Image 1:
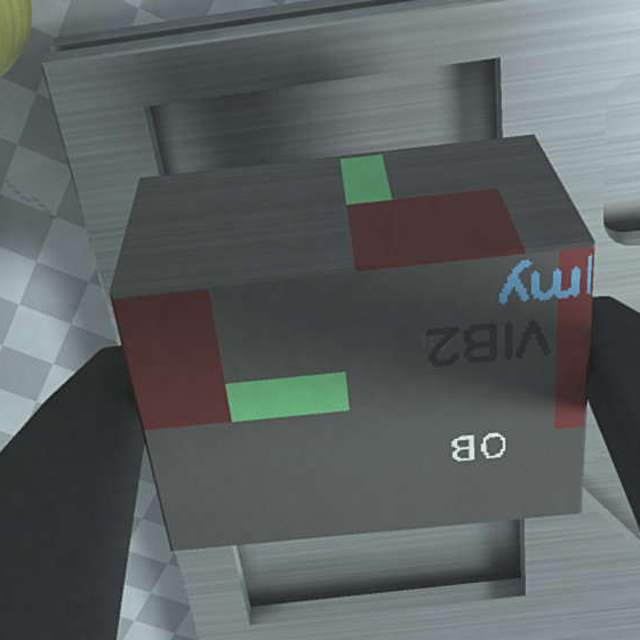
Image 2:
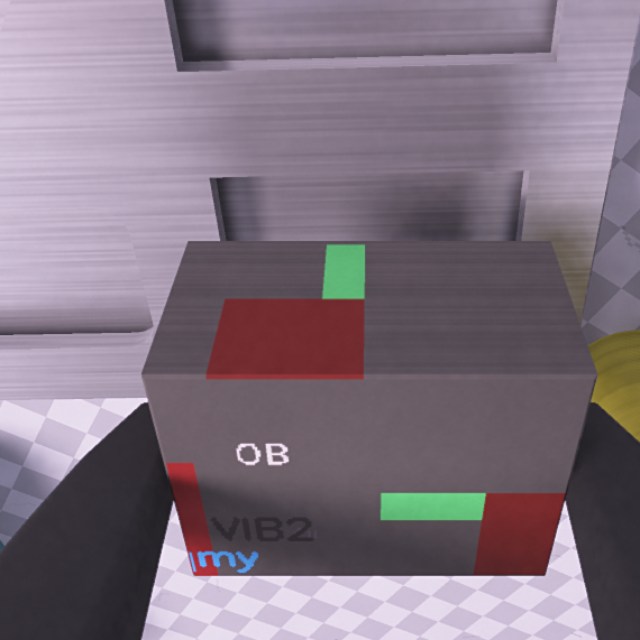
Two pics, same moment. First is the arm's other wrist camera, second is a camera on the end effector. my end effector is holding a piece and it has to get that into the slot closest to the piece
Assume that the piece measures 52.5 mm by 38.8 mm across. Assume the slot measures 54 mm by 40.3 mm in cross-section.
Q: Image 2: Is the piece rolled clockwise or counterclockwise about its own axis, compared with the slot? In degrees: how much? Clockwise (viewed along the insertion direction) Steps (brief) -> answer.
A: Across its leading end, its midline runs from (207, 345) to (531, 345)
Matched to the slot, that would run from (208, 348) to (531, 342)
So it's rolled about 1° clockwise
So: 1° clockwise
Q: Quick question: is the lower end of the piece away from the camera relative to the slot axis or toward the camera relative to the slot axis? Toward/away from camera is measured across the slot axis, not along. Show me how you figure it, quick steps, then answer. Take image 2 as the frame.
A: Image 2: leading end at (369, 345), slot at (371, 277)
Image 1: leading end at (347, 281), slot at (335, 202)
Let g be the gap along the axis, d the offset away from image 2's camera, and s the offset to the right in image 2
s ≈ -0.4 mm
In image 2 it looks 11.0 mm out along the axis: 0.52 g + 0.85 d = 11.0
In image 1 it looks 11.3 mm out along the axis: 0.44 g - 0.9 d - 0.01 s = 11.3
Solving: g = 23.2 mm, d = -1.2 mm
So: Toward
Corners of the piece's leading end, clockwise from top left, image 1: (140, 176), (533, 132), (530, 373), (187, 408)
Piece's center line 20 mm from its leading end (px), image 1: (356, 359)
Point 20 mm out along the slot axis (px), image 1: (342, 263)
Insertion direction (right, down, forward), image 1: [-0.01, -0.54, 0.84]
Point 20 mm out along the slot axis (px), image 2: (371, 341)
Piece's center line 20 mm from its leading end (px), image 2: (369, 430)
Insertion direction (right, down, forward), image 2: [0.00, -0.66, 0.75]
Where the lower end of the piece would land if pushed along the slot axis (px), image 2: (369, 271)
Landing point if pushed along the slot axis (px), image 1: (338, 209)
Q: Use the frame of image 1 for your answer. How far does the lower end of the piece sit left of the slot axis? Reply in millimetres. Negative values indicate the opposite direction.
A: -0.4
